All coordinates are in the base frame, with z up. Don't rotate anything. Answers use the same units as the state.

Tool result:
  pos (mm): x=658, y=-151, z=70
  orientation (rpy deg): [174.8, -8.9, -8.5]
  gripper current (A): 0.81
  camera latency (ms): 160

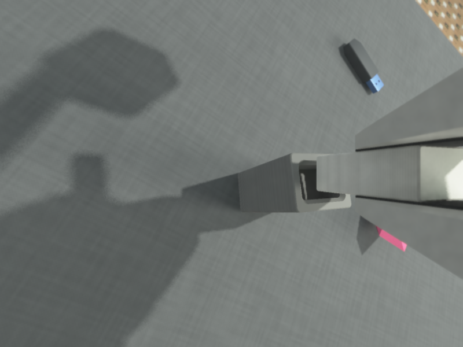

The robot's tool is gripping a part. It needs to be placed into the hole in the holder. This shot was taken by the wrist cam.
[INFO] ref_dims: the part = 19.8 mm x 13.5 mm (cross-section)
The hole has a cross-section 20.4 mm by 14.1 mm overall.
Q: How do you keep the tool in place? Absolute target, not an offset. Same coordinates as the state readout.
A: x=658, y=-151, z=70
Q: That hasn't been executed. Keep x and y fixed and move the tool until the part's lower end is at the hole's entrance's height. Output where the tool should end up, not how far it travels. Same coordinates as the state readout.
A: x=658, y=-151, z=66
